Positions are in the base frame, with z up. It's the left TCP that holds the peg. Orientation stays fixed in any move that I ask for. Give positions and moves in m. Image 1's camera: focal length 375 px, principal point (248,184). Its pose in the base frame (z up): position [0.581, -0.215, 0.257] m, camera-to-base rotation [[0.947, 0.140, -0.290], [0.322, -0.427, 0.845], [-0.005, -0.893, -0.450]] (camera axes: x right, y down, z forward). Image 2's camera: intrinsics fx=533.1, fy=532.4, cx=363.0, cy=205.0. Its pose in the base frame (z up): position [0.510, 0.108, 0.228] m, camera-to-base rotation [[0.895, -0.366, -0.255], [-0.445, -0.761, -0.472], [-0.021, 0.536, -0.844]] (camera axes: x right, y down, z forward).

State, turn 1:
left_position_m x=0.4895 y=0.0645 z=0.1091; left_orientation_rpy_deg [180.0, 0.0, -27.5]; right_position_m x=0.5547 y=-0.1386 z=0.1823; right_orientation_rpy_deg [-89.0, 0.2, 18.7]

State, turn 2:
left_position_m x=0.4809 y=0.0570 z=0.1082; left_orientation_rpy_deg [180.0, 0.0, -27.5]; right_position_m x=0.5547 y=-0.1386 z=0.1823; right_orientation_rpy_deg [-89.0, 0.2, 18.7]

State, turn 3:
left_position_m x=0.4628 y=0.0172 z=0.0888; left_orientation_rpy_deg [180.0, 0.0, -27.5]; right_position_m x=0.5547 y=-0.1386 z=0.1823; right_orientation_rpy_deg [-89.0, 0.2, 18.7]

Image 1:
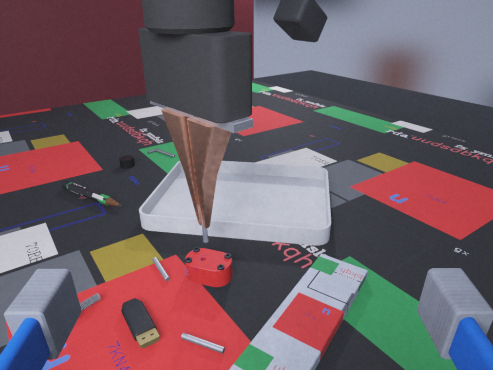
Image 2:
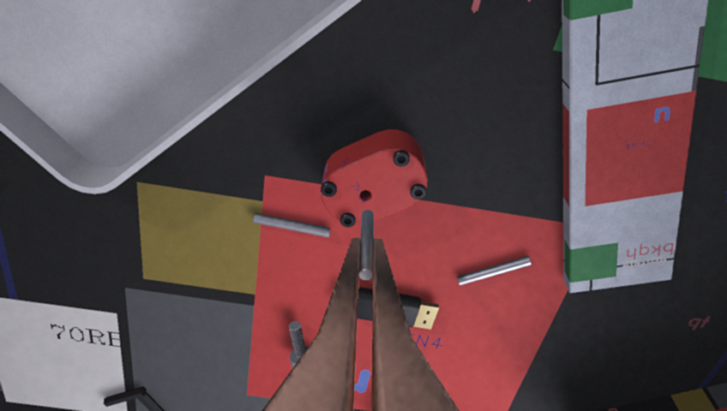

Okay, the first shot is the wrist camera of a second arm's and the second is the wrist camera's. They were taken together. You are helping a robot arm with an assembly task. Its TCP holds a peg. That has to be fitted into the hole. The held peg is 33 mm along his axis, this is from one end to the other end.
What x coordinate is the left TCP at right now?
0.4628
